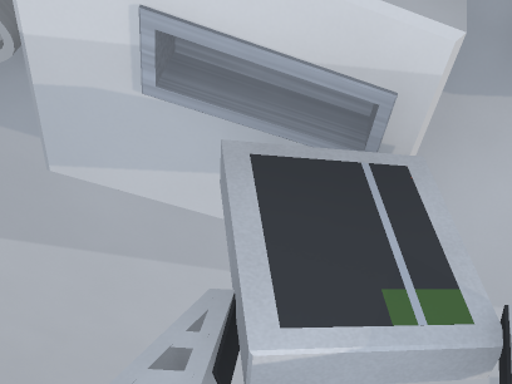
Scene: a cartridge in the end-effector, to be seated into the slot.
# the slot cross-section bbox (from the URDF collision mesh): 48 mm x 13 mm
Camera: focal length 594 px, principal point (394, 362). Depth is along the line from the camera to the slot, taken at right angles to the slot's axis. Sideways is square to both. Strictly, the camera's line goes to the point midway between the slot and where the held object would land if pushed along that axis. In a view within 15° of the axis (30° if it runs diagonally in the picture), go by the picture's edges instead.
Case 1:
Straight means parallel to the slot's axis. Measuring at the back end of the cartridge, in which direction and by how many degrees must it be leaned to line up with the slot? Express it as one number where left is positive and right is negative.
+16°

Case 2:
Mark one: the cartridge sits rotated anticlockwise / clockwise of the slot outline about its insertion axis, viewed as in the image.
anticlockwise

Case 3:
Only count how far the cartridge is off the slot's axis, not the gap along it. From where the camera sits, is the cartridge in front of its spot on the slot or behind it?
behind

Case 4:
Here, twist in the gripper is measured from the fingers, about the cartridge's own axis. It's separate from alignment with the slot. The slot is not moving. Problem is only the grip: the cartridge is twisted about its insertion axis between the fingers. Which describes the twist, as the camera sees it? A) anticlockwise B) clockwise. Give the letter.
B

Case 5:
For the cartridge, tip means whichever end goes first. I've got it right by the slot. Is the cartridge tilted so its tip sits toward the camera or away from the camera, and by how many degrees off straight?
Tip away from the camera, 8°

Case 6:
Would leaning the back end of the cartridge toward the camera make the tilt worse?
Yes

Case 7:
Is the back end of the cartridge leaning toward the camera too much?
Yes

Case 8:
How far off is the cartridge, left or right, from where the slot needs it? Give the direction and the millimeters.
16.1 mm right
